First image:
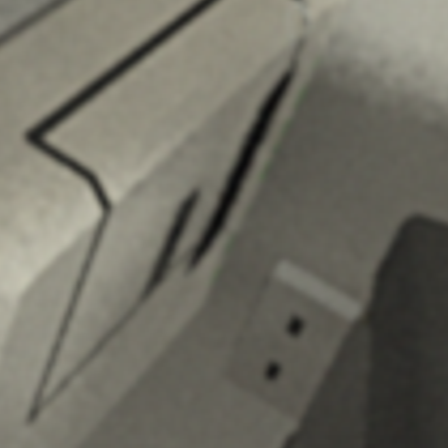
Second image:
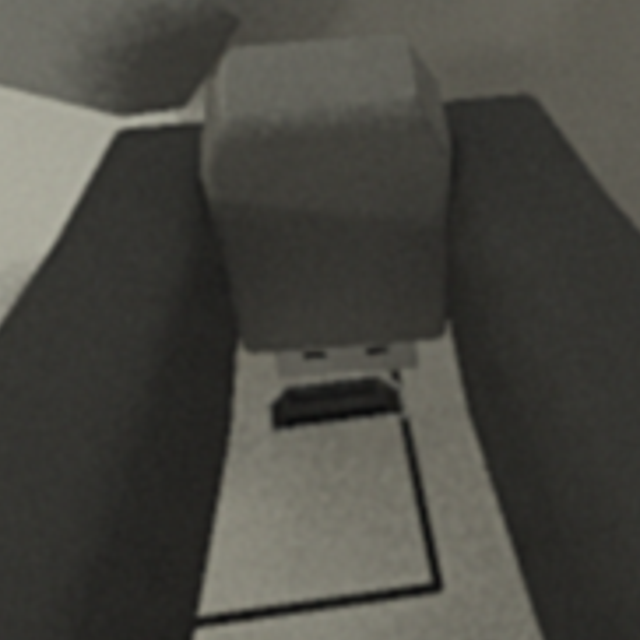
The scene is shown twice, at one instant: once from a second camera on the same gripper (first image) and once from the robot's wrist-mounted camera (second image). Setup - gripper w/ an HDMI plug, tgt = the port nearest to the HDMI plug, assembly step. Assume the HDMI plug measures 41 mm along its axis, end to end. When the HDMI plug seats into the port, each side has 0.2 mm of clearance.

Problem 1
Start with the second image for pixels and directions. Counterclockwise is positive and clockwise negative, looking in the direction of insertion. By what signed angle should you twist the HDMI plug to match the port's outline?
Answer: +5°
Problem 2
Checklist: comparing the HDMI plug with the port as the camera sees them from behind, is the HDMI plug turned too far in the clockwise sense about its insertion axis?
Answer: Yes
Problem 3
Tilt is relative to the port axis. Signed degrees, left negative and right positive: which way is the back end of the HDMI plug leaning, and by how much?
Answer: -3°
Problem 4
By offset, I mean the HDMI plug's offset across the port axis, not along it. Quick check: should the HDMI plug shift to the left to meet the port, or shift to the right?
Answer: It should shift to the left.
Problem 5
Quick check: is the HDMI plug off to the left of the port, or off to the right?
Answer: It's off to the right.
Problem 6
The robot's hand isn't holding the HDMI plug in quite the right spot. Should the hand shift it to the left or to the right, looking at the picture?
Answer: It should shift it to the left.
